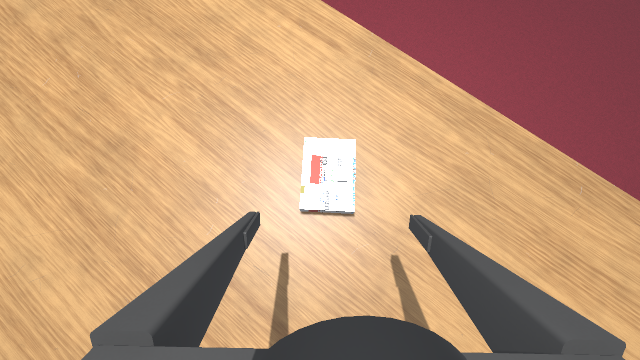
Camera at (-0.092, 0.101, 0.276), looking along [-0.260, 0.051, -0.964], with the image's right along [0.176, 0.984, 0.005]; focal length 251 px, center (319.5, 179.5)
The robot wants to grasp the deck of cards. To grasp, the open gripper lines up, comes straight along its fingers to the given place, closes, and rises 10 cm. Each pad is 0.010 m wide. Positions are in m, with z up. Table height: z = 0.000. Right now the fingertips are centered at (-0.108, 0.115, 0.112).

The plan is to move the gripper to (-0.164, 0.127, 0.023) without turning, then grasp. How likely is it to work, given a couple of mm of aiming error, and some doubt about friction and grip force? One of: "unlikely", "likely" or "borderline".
unlikely

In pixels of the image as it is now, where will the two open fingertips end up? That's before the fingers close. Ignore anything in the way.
(285, 174) and (377, 175)

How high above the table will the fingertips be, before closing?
0.023 m

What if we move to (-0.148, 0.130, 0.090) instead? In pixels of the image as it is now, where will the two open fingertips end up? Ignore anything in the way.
(280, 167) and (405, 169)

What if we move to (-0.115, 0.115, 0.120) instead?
(256, 206) and (410, 209)
